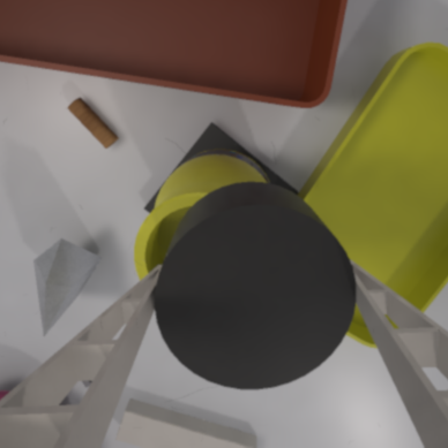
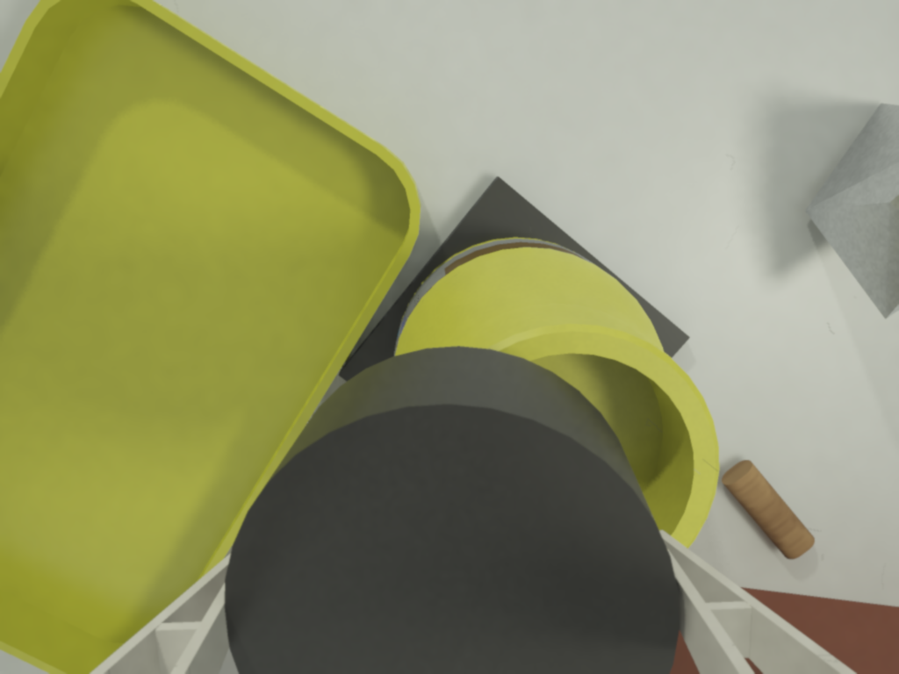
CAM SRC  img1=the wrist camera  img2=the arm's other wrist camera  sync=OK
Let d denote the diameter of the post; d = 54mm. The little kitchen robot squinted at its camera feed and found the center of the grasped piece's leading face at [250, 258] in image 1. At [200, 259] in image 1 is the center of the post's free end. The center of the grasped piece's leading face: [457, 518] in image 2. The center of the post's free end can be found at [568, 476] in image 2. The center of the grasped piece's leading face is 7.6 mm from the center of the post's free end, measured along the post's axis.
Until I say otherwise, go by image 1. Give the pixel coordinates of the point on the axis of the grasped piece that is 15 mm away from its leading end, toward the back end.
[253, 277]

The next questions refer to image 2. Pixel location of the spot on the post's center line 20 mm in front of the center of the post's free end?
[592, 528]

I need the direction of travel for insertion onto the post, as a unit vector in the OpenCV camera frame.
[-0.03, -0.22, 0.97]

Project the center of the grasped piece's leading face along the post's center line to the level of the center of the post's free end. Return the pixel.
[456, 498]

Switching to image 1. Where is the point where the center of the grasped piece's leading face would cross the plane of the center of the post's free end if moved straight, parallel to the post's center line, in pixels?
[250, 249]

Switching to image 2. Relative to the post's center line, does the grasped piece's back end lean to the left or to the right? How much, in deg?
5° left

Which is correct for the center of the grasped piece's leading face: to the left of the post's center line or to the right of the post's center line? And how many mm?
20.0 mm left

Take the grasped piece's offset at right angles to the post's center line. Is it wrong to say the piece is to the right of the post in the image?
Yes
